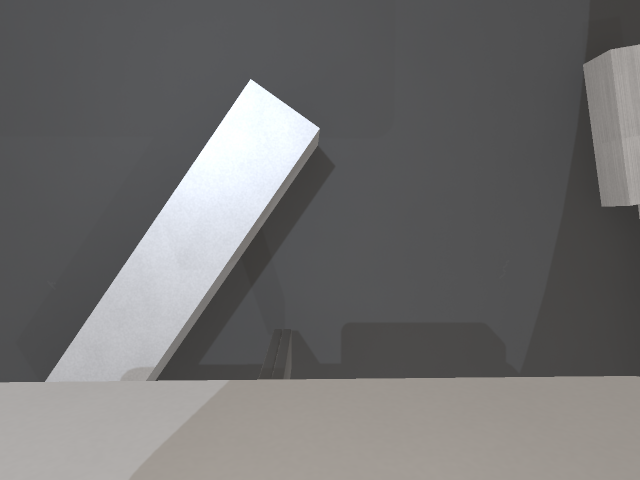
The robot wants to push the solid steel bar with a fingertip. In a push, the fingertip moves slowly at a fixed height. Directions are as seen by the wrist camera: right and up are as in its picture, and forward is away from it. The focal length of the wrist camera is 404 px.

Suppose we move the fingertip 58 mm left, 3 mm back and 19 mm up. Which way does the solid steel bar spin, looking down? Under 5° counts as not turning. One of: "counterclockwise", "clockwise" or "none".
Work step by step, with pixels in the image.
The push goes from [282, 347] to [123, 299].
In the image, it goes mostly left.
The center of mass is at [172, 283]. Projected to the push's height, it's at [177, 281].
The push's line passes below the center of mass.
Pushing left, below the center of mass, turns it clockwise.
Answer: clockwise
